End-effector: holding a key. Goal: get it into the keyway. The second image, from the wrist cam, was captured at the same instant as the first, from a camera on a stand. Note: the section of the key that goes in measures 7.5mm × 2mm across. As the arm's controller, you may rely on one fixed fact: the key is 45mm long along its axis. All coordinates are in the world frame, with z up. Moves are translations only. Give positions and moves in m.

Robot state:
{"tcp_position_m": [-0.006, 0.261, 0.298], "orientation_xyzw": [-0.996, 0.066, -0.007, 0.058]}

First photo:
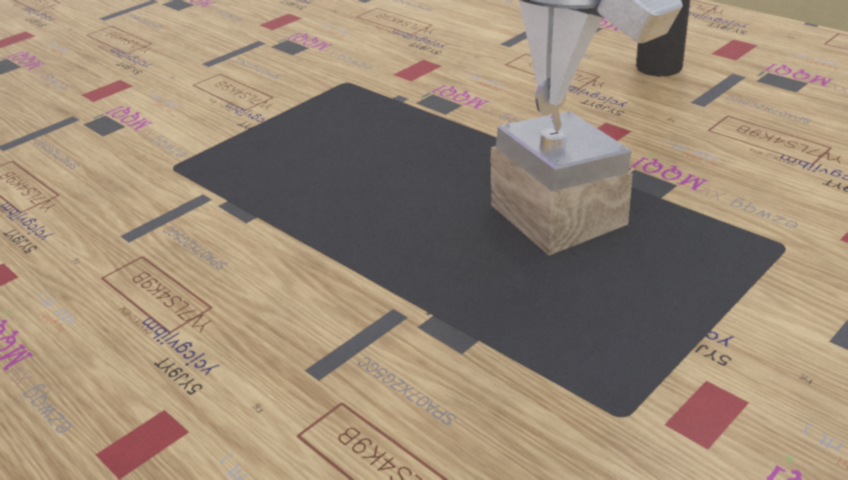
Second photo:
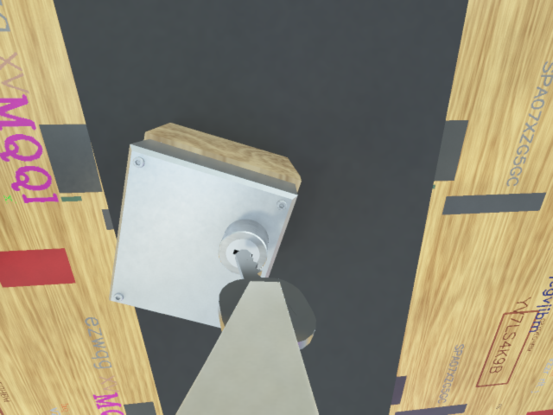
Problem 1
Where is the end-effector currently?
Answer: [-0.006, 0.261, 0.298]
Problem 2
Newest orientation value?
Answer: [-0.996, 0.066, -0.007, 0.058]
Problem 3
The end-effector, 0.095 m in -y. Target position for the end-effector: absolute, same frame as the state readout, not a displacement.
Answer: [-0.006, 0.166, 0.298]
